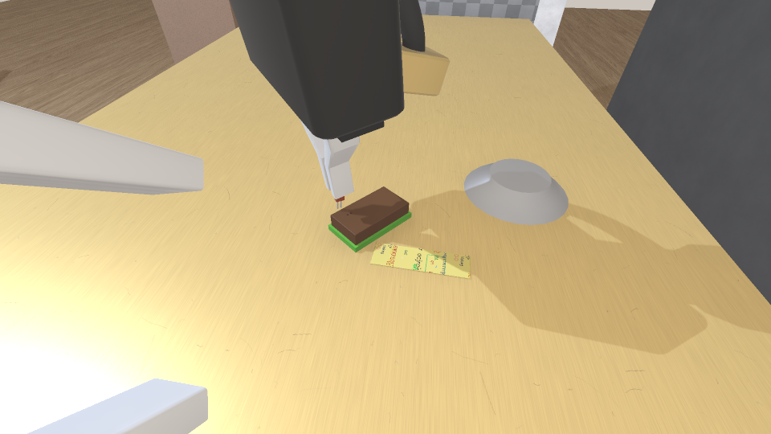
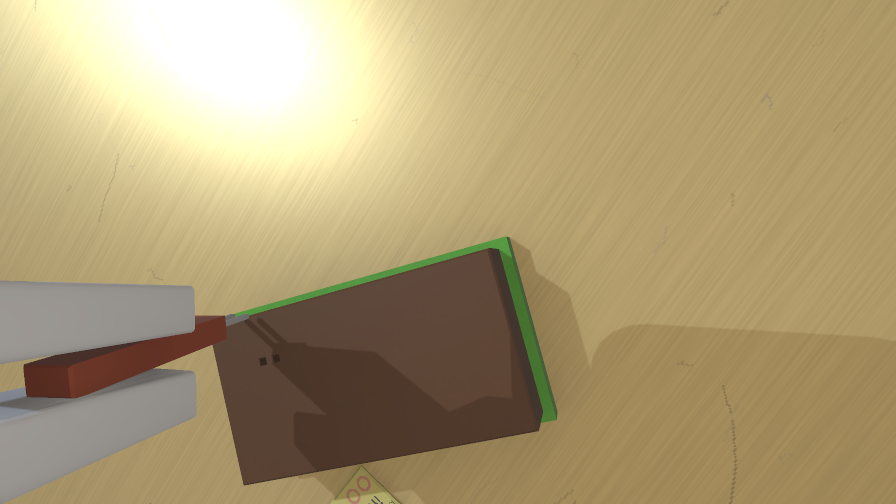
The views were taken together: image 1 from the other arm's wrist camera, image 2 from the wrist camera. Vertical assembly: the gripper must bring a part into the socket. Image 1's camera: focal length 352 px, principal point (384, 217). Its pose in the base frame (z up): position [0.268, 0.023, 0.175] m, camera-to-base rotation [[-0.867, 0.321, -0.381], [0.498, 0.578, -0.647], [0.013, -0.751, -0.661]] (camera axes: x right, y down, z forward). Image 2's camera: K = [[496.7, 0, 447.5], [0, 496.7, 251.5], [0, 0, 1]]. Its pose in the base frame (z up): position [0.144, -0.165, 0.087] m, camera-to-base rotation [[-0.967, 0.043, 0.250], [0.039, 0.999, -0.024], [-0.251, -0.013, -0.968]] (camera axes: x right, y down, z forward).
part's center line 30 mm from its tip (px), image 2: (68, 375)
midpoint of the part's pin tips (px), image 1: (339, 207)
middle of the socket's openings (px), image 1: (349, 213)
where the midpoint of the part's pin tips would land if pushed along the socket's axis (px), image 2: (246, 315)
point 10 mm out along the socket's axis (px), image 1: (348, 202)
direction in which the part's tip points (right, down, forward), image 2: [0.19, -0.08, 0.98]
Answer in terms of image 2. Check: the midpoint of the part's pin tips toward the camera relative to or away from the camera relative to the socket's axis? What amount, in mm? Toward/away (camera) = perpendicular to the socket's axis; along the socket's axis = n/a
away, 2.5 mm
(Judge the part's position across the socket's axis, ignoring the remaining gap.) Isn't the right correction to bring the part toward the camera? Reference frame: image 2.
Yes
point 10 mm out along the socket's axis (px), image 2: (228, 373)
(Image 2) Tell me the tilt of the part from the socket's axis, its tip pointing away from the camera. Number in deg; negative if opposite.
2
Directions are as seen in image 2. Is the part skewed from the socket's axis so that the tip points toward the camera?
no
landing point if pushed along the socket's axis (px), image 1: (339, 209)
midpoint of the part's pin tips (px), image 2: (239, 316)
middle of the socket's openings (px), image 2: (269, 360)
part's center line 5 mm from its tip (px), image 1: (339, 202)
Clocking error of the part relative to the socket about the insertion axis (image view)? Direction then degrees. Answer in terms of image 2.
CW 13 deg
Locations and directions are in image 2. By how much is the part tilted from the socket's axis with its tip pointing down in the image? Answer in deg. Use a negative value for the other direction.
-6
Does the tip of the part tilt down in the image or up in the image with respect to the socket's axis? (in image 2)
up
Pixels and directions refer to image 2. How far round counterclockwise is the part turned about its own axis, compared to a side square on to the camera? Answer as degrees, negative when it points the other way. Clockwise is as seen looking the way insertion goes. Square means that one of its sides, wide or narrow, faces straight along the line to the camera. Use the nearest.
-16
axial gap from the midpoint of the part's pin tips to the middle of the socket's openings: 1.6 mm
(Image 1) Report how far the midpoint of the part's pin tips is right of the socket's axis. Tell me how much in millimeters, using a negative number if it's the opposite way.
-6.7
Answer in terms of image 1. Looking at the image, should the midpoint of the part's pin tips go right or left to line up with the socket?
right
